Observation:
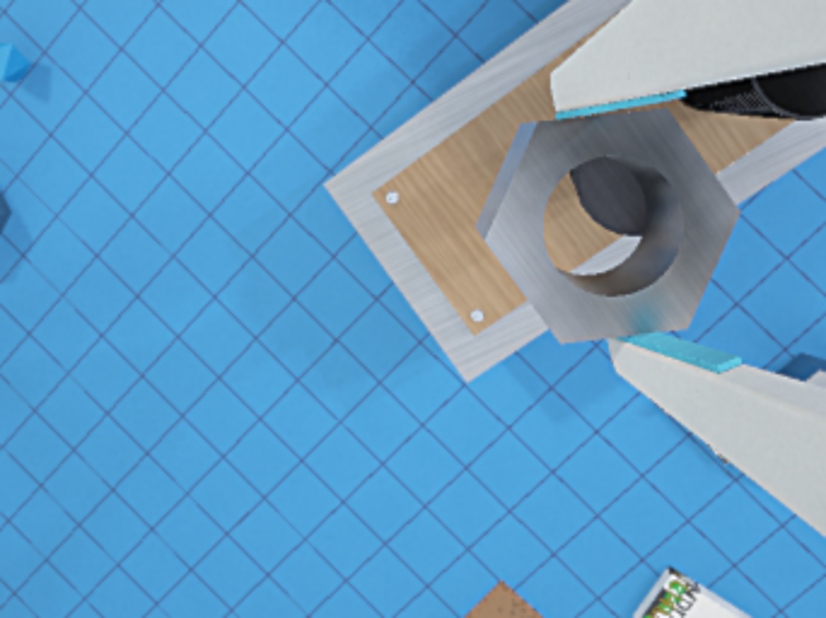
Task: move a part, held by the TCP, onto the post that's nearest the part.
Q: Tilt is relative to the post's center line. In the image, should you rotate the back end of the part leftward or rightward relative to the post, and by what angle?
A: Leftward, 10°

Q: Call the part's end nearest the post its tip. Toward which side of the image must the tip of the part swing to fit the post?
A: Right

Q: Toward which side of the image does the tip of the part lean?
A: Left

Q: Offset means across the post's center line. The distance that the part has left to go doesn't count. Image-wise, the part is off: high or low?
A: Low

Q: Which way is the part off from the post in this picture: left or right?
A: left

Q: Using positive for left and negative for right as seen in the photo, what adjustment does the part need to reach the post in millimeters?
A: -10.0 mm

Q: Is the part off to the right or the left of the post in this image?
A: The left

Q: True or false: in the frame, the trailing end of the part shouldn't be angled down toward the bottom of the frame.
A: False

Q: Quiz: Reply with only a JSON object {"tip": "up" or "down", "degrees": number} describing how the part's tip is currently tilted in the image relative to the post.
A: {"tip": "down", "degrees": 3}

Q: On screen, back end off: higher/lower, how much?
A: Higher, 3°
